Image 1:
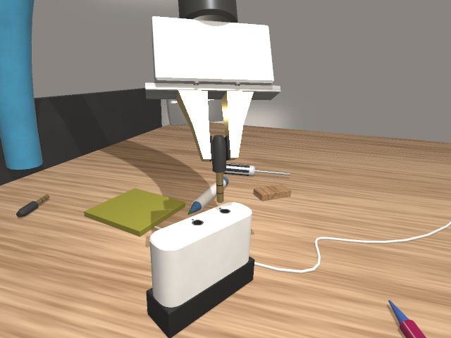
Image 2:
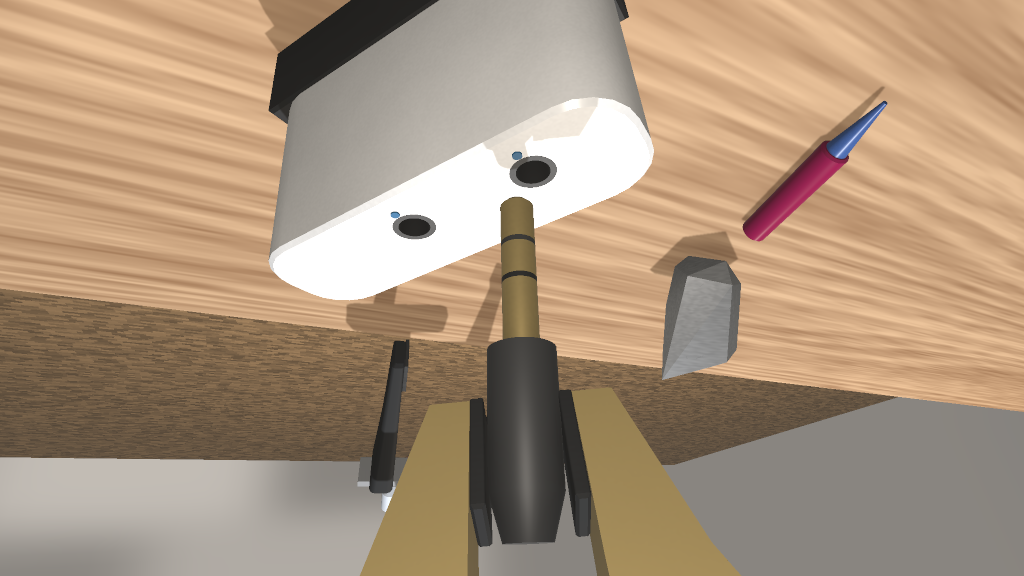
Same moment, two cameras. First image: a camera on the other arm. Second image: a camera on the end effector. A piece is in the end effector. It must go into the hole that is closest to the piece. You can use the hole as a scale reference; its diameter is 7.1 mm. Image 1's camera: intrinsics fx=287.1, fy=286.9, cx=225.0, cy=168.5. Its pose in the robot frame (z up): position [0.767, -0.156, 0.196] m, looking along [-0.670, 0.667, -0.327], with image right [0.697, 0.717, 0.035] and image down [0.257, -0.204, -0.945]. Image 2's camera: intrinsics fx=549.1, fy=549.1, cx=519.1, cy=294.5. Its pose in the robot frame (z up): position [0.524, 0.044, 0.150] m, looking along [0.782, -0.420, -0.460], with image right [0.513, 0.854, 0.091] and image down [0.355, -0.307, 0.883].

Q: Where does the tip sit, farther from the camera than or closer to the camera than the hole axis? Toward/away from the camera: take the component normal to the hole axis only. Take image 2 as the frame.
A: Closer
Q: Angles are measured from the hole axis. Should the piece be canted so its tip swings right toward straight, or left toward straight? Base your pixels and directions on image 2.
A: Left
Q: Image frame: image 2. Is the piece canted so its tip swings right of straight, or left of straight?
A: Right
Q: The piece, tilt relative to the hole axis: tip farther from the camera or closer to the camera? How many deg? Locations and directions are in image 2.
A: Closer, 1.2°
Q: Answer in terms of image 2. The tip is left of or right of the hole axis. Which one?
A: Left
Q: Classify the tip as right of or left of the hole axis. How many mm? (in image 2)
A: Left, 4.0 mm
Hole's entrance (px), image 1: (224, 211)
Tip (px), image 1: (220, 201)
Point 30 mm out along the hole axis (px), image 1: (226, 179)
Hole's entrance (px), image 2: (533, 172)
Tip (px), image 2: (516, 203)
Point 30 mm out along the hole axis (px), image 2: (550, 303)
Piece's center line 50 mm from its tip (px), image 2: (526, 472)
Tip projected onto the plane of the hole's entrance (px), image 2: (512, 168)
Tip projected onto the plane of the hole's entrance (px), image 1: (220, 210)
